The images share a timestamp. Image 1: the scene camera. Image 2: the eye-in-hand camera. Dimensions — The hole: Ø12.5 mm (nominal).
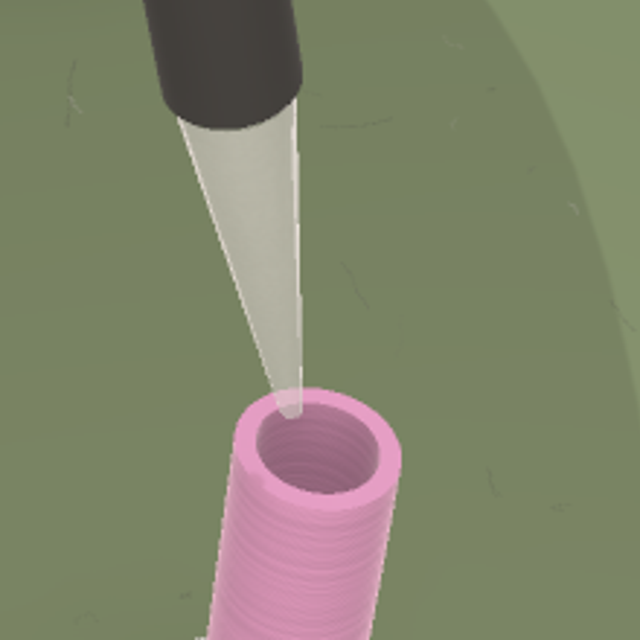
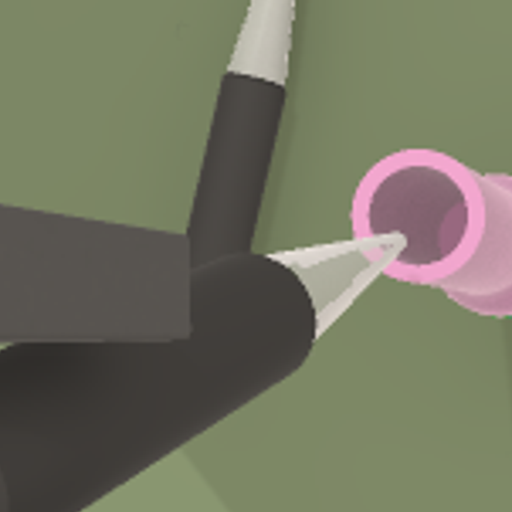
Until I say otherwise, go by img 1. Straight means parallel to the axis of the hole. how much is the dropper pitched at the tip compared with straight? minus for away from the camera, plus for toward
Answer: -7.1°
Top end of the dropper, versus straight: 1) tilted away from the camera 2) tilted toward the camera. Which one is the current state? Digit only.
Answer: 2
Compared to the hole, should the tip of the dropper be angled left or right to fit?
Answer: Left.
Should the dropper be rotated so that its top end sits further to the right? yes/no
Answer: yes
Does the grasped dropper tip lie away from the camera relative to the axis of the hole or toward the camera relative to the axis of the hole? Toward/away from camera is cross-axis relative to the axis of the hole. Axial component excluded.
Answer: Toward
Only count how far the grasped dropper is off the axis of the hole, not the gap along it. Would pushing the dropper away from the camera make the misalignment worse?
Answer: No
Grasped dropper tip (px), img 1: (291, 410)
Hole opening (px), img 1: (317, 447)
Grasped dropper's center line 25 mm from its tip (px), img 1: (259, 234)
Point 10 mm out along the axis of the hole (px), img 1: (329, 375)
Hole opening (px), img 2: (418, 215)
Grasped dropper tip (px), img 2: (397, 241)
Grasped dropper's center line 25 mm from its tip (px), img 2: (325, 279)
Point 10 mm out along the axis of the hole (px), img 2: (400, 209)
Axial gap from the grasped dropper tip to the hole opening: 6 mm
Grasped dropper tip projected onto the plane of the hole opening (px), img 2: (409, 244)
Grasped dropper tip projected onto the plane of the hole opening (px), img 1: (284, 456)
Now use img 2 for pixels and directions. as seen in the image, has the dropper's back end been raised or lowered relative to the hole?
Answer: it's been lowered.
